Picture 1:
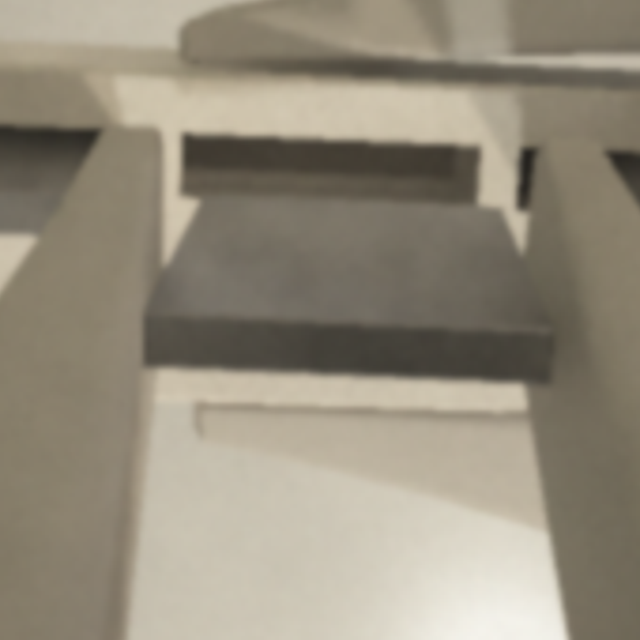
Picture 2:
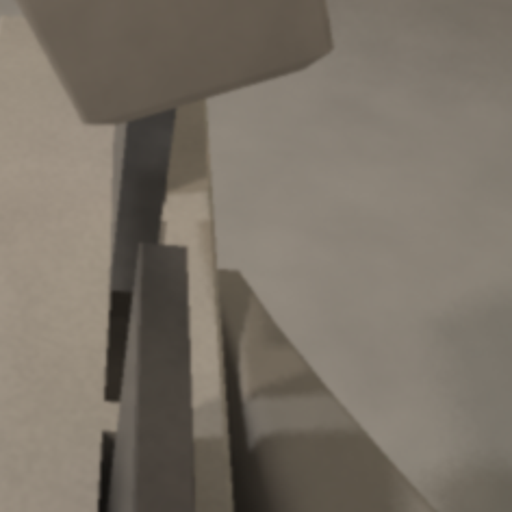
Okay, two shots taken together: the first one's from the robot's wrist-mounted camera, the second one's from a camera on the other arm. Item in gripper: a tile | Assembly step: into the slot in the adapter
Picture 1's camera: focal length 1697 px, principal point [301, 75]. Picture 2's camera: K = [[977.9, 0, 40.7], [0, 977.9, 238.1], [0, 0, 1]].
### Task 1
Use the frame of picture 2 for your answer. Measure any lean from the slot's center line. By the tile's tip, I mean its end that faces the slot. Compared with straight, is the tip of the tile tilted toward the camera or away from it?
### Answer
The tip is tilted 5° toward the camera.
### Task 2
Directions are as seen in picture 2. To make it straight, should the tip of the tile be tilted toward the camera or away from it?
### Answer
The tip should be tilted 5° away from the camera.
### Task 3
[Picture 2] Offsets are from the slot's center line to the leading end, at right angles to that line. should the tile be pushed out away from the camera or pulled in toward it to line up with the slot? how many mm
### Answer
pushed out away from the camera, 0.9 mm
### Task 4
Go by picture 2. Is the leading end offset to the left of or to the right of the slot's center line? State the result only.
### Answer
Left
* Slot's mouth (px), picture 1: [330, 171]
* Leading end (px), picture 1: [350, 221]
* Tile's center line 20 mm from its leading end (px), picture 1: [348, 278]
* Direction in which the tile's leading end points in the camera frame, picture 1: [0.04, -0.11, 0.99]
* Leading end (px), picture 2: [130, 212]
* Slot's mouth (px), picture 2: [138, 302]
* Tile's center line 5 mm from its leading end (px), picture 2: [135, 165]
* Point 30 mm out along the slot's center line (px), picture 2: [173, 28]
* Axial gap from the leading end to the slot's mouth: 1.19 cm
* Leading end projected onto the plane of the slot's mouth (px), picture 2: [119, 306]
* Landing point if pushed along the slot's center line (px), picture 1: [339, 192]
